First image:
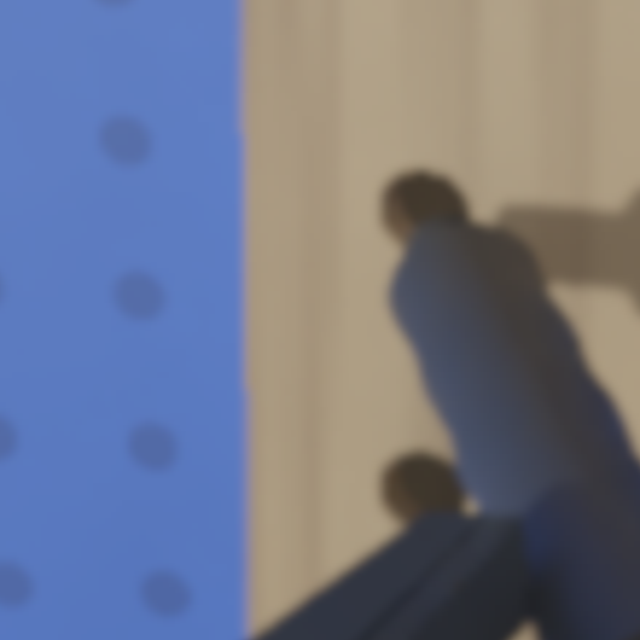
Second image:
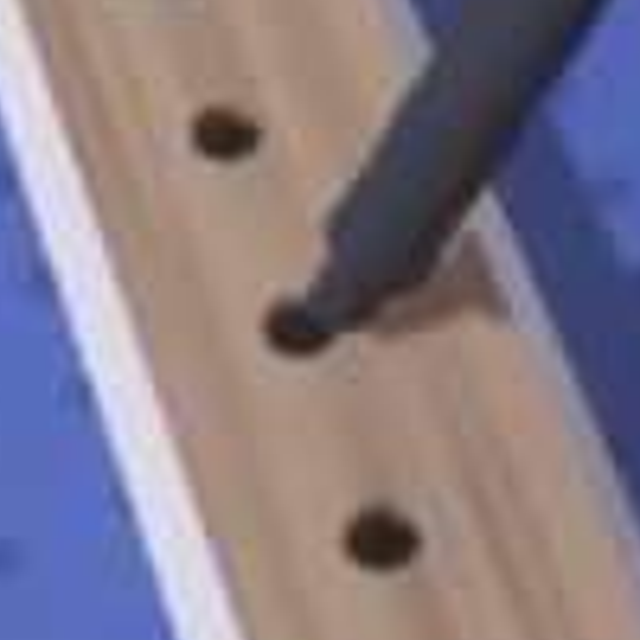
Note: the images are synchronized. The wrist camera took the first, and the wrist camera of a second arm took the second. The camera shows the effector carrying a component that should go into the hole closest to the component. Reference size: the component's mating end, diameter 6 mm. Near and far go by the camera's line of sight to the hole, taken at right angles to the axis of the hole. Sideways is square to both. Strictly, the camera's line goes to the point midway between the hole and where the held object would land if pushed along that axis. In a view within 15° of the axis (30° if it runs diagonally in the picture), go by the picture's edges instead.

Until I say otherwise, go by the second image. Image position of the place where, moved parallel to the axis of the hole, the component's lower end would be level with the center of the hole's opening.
(342, 327)
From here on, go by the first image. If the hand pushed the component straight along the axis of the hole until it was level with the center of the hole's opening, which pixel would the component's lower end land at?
(467, 238)
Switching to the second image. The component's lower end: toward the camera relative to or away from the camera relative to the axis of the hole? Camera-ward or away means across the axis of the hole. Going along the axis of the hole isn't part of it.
toward
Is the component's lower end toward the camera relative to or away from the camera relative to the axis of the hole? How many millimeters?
toward, 1.1 mm
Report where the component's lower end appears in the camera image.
(338, 307)
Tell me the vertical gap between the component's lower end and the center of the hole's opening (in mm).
3.2 mm
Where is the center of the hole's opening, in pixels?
(301, 324)
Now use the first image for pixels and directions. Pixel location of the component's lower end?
(448, 253)
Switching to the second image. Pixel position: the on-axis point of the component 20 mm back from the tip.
(444, 145)
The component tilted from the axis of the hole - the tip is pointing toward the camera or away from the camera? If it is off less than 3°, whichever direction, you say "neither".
toward
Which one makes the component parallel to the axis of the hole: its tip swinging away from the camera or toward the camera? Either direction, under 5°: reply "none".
away
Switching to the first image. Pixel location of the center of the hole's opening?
(425, 212)
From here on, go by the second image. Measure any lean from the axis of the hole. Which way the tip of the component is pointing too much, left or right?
It points too much to the left.
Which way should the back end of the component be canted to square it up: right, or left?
It should be canted left.
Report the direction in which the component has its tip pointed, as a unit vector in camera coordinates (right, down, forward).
[-0.49, 0.67, 0.55]
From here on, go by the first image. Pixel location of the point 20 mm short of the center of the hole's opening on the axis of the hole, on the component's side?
(286, 315)
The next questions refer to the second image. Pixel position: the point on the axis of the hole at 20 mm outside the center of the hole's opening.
(275, 187)
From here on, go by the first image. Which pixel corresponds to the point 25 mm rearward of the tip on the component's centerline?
(511, 383)
